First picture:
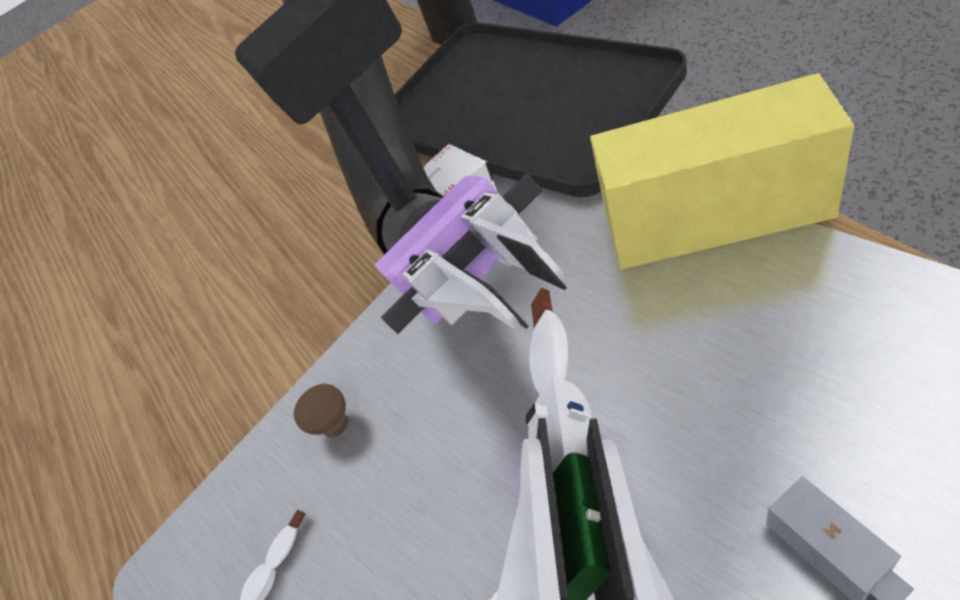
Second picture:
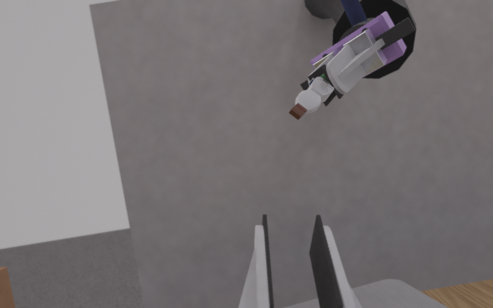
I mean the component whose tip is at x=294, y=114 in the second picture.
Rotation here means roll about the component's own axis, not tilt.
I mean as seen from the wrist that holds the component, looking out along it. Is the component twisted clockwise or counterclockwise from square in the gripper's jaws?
clockwise
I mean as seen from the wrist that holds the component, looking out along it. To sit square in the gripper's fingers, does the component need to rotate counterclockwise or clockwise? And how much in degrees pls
23° counterclockwise
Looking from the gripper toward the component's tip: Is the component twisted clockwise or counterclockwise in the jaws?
clockwise
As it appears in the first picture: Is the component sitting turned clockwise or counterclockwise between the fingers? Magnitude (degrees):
23° clockwise
